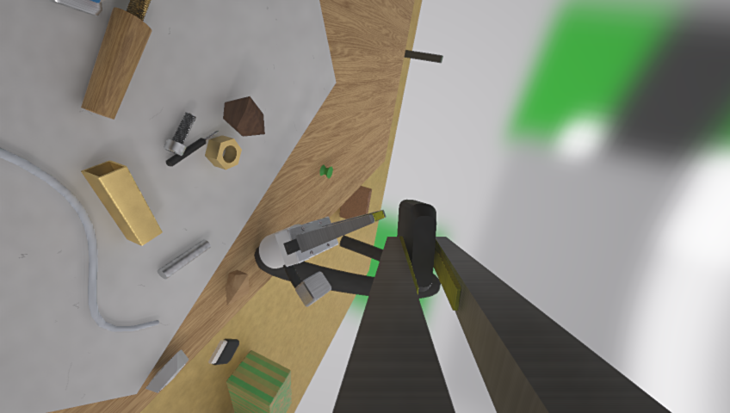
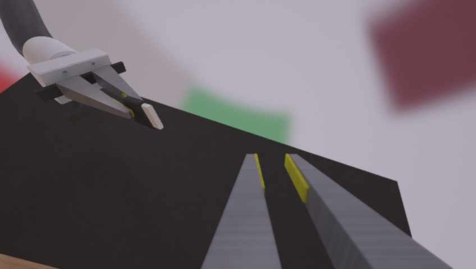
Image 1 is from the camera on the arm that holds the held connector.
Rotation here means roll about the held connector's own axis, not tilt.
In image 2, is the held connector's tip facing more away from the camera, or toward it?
Toward
